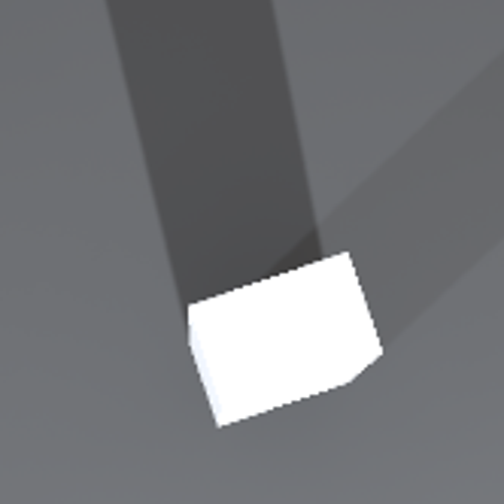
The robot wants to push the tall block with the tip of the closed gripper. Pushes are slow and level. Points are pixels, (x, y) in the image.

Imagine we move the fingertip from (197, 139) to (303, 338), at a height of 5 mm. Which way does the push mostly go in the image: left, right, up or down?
down

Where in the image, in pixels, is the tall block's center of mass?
(276, 348)

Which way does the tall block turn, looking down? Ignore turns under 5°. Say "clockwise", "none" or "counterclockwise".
clockwise
